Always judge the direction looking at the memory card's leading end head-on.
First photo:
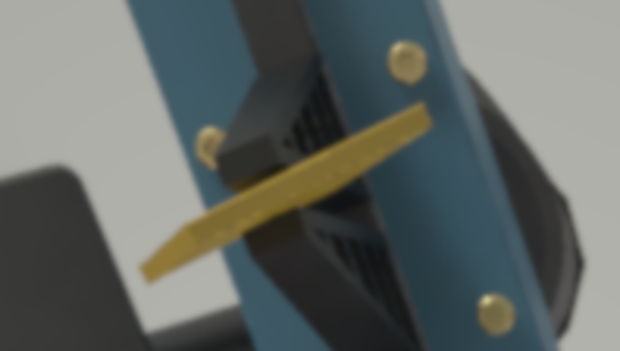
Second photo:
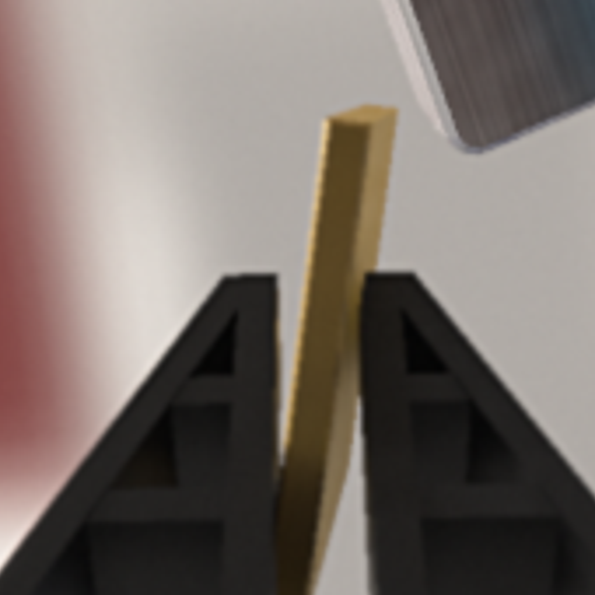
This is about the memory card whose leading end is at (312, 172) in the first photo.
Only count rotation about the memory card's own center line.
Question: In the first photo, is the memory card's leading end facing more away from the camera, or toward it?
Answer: toward

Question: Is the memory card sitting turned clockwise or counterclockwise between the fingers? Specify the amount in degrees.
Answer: counterclockwise, 8.1°

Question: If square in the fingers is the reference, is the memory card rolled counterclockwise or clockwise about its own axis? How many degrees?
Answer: counterclockwise, 8.1°

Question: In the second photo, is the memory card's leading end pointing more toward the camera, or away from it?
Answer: away
